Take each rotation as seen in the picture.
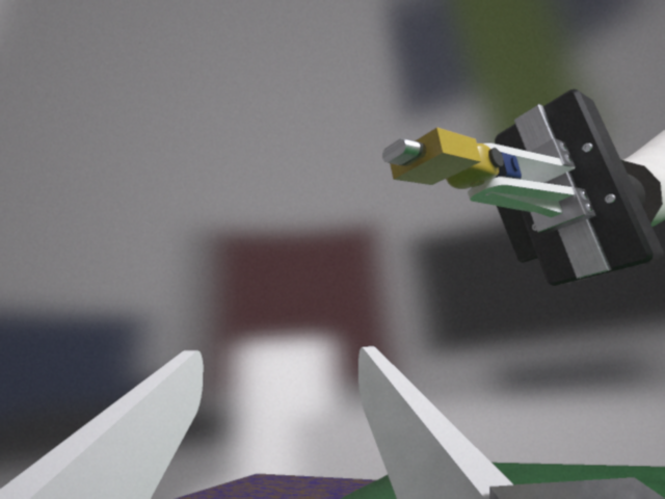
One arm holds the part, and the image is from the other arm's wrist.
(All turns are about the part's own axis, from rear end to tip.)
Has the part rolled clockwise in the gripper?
yes
